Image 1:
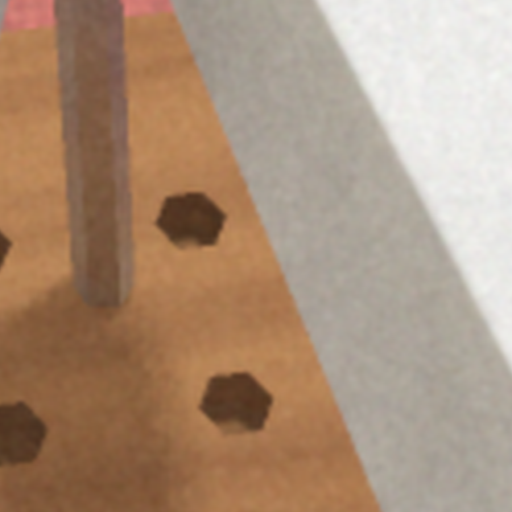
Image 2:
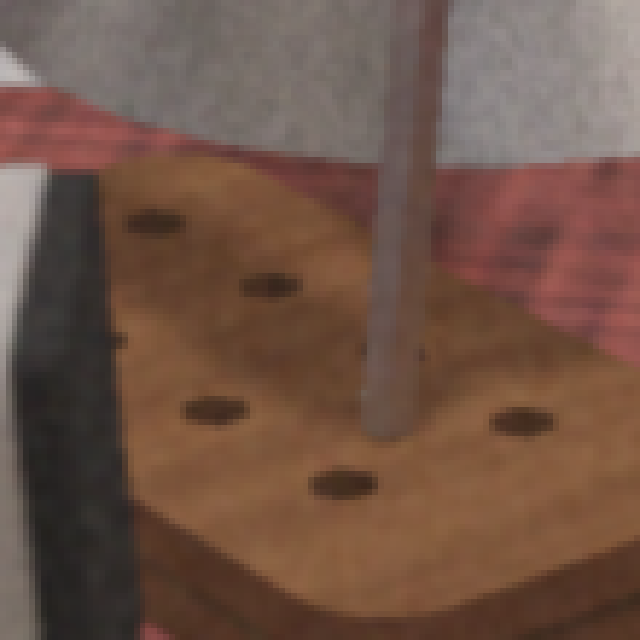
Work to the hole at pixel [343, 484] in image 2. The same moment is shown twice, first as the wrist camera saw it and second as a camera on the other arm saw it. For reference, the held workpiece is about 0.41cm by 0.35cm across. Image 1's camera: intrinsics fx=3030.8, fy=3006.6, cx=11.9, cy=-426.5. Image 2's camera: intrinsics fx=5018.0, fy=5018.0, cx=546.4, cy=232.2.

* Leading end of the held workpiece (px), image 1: [104, 286]
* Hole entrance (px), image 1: [190, 220]
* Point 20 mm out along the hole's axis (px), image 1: [213, 39]
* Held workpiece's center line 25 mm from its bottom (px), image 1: [90, 48]
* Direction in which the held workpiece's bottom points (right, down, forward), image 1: [0.05, 0.74, 0.68]
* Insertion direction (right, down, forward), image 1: [-0.03, 0.72, 0.70]
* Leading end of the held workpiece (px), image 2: [386, 428]
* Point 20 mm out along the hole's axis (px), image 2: [339, 194]
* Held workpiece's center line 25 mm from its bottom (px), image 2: [416, 69]
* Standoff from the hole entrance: 0.3 mm
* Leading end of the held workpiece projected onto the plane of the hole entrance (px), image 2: [386, 432]
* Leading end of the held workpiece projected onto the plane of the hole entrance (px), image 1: [103, 288]

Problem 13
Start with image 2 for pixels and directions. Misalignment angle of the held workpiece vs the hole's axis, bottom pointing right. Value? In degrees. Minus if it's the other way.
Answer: -5

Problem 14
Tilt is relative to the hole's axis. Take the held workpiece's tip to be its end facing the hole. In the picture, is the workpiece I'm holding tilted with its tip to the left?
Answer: Yes

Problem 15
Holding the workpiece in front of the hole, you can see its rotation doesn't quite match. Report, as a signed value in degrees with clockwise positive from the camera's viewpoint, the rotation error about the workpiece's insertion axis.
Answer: +8 degrees

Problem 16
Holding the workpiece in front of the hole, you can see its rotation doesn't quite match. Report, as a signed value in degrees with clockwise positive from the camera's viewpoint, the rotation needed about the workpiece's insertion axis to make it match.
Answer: -8 degrees

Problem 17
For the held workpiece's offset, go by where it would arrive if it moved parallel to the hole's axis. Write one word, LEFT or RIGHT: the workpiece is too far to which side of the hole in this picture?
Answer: RIGHT

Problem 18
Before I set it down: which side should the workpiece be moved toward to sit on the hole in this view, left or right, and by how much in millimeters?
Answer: Left, 2.8 millimeters

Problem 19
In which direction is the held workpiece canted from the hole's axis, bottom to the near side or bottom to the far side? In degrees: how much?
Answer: Near side, 1°

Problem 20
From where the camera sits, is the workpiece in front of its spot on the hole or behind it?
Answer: behind

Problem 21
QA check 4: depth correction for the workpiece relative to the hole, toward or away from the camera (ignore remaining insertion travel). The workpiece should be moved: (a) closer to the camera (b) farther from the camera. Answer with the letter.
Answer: a
